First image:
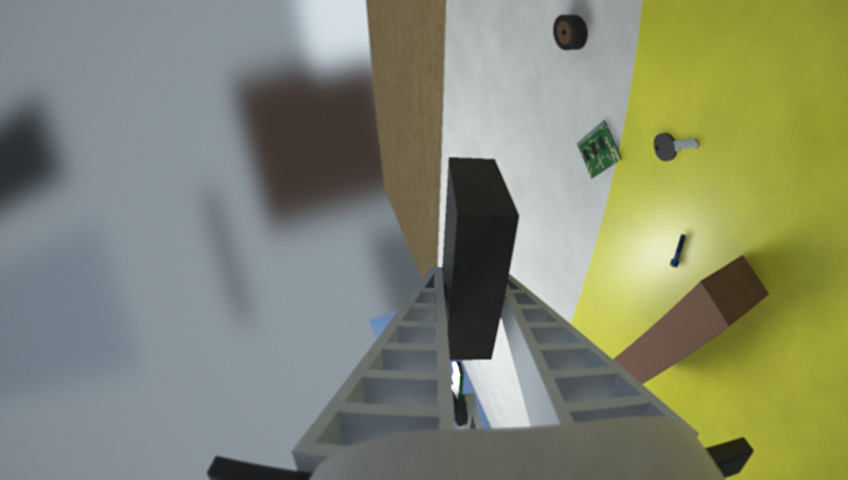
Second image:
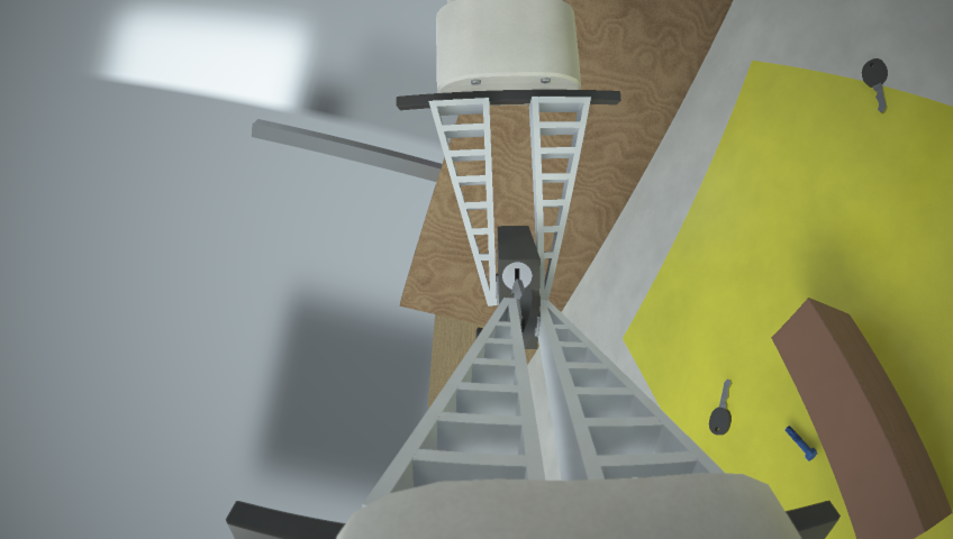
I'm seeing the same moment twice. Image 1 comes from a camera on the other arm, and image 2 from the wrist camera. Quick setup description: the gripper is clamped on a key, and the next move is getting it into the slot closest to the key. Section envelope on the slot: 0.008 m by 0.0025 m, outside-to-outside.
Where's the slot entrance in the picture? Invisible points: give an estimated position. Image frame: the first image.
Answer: (463, 345)

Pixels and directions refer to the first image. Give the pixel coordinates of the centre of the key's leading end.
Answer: (458, 363)

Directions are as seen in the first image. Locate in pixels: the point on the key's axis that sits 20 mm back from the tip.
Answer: (457, 389)

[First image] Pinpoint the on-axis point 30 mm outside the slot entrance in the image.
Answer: (458, 387)

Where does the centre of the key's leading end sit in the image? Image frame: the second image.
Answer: (515, 285)

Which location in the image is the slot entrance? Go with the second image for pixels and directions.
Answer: (517, 276)

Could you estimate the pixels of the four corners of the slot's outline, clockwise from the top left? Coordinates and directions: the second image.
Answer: (514, 268), (519, 268), (519, 284), (514, 284)

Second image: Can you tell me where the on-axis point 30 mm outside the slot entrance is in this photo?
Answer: (521, 301)

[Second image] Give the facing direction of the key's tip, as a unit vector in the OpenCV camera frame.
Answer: [-0.03, -0.33, 0.94]

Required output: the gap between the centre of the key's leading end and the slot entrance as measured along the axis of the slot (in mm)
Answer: 11.9 mm

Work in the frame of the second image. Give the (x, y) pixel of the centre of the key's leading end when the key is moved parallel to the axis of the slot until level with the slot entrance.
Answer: (514, 275)

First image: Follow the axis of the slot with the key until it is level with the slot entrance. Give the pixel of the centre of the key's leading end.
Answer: (460, 345)

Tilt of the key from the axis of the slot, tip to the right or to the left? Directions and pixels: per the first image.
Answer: Left

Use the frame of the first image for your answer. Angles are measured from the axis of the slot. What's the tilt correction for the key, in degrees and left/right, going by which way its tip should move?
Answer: 2.8° right

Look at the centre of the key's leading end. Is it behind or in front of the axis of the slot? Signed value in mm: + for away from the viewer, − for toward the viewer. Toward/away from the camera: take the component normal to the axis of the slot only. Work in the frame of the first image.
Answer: -0.4

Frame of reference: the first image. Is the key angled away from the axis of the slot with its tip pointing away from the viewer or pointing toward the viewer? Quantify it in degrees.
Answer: Toward, 0.6°

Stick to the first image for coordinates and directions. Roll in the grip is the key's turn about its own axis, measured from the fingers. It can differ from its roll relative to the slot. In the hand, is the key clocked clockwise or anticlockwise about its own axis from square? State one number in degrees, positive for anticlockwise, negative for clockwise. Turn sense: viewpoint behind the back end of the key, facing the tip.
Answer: -14.2

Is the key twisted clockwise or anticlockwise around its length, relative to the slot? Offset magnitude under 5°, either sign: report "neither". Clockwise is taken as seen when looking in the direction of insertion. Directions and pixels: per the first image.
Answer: Clockwise

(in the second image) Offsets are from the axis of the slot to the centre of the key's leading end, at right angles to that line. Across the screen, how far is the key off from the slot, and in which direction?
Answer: 1.2 mm to the left
